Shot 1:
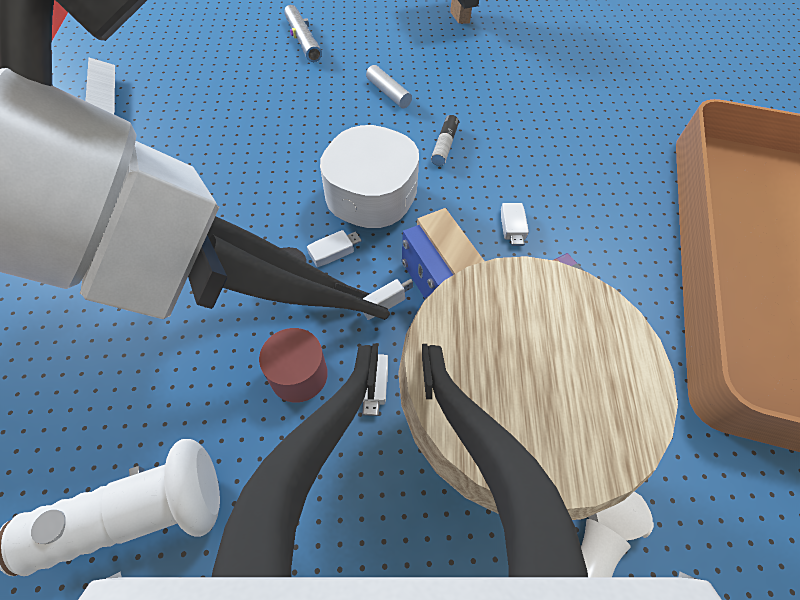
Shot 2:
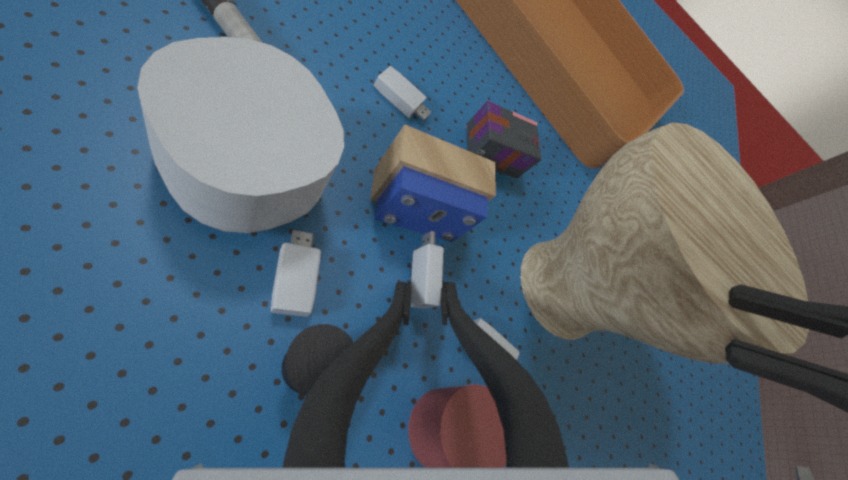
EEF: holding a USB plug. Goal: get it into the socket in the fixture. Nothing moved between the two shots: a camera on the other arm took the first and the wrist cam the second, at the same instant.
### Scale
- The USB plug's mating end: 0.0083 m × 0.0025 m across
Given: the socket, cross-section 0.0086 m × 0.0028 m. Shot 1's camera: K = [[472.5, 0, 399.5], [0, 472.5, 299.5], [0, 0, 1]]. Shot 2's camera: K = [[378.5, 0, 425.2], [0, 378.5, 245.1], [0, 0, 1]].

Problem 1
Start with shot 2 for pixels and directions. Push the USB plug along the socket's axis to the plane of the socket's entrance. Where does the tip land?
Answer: (429, 223)

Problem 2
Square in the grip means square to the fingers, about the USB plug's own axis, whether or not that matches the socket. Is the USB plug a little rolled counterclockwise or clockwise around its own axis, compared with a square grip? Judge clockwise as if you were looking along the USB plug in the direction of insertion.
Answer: clockwise

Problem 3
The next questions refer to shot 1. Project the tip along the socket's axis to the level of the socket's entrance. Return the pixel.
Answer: (420, 279)

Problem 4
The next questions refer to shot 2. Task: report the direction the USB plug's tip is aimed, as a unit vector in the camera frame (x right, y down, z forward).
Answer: [0.05, -0.95, 0.30]

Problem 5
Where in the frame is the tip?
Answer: (428, 233)

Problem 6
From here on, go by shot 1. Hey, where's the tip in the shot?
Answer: (412, 283)

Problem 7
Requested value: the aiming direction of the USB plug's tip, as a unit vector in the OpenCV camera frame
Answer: [0.85, -0.49, 0.18]

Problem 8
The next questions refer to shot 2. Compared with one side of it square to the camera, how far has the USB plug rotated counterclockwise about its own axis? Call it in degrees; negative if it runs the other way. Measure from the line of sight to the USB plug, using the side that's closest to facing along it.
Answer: -29

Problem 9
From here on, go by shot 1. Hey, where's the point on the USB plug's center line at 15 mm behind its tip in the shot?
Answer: (389, 296)

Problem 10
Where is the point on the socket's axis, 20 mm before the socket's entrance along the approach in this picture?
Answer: (387, 284)

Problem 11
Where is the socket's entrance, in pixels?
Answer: (420, 271)

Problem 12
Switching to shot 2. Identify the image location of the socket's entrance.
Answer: (437, 215)

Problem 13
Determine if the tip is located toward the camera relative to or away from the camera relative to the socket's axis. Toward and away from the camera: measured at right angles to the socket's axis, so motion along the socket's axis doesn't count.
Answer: away

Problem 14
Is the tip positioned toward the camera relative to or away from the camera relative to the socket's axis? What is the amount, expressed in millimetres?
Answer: away, 7.3 mm

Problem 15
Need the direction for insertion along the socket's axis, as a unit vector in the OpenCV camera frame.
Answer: [0.06, -0.90, 0.43]

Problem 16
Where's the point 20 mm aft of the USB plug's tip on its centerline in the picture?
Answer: (426, 278)

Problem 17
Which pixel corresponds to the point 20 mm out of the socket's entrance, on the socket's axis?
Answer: (434, 258)

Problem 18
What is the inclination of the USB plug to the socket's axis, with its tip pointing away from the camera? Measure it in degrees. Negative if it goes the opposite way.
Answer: -8

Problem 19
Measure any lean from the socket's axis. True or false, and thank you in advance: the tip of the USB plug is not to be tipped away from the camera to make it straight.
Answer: False

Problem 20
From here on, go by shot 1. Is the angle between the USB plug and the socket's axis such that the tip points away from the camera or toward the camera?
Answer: toward
